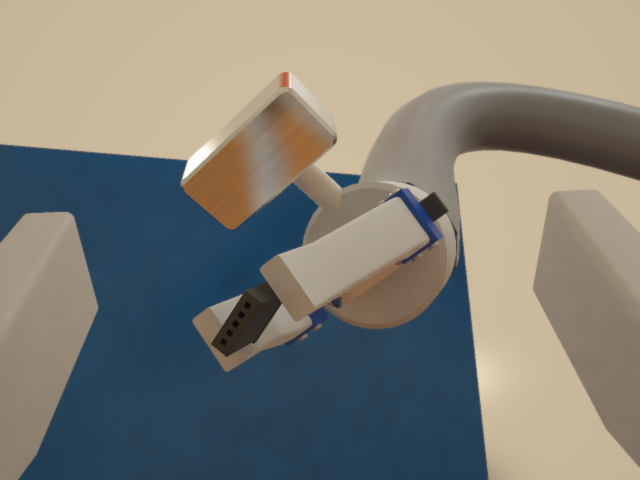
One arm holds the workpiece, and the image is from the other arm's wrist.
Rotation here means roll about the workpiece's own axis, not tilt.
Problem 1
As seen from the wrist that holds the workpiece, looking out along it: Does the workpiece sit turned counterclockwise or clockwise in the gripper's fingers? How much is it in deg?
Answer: clockwise, 19 deg
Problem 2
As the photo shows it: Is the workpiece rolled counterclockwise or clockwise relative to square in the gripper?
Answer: counterclockwise
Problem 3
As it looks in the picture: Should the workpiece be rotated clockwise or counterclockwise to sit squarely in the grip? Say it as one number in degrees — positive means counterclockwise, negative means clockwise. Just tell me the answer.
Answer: -19
